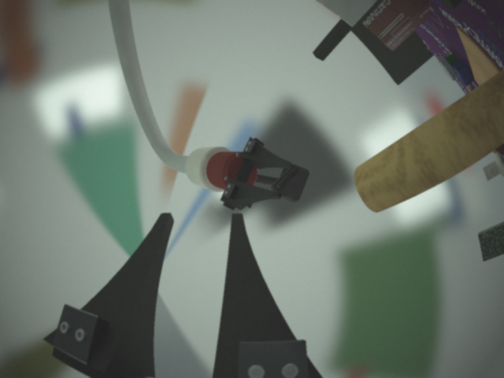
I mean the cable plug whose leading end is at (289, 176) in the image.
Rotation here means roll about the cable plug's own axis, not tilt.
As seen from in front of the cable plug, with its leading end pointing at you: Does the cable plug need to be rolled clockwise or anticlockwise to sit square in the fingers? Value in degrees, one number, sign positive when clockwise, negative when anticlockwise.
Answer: -22

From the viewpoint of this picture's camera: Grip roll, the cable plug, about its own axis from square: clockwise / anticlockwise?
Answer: clockwise

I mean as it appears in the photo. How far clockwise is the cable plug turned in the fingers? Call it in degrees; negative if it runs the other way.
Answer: 22

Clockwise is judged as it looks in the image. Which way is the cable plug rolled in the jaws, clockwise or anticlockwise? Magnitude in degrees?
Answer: 22° clockwise
